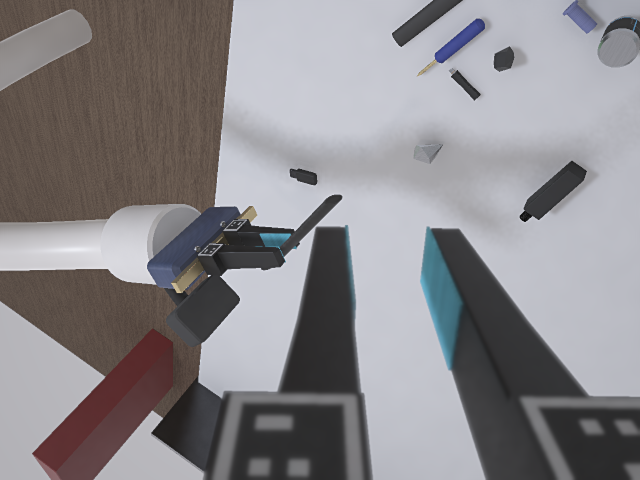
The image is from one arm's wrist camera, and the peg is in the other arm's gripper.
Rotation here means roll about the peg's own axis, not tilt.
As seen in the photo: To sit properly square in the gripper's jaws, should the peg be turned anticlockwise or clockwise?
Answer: Anticlockwise

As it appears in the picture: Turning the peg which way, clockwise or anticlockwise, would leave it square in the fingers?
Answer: Anticlockwise

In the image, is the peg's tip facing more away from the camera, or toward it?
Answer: Toward
